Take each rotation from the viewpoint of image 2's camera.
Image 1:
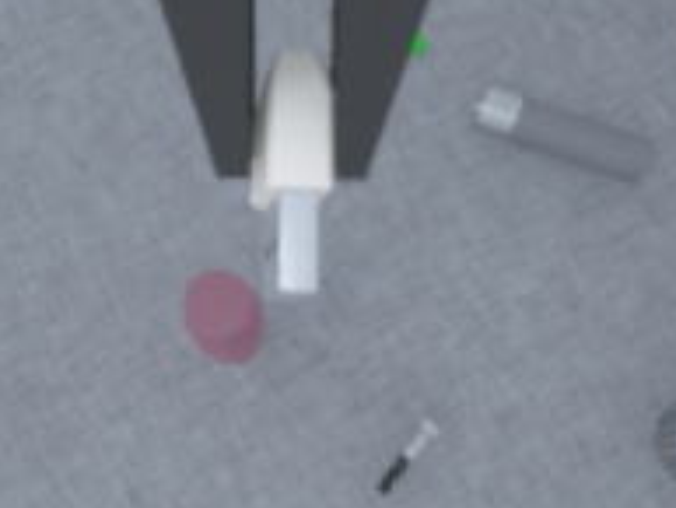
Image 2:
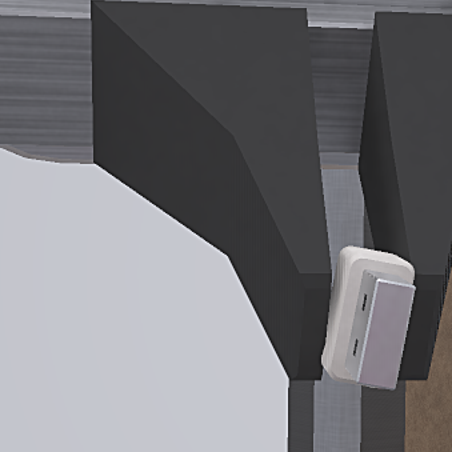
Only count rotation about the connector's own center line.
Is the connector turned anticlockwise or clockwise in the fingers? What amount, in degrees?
10 degrees clockwise
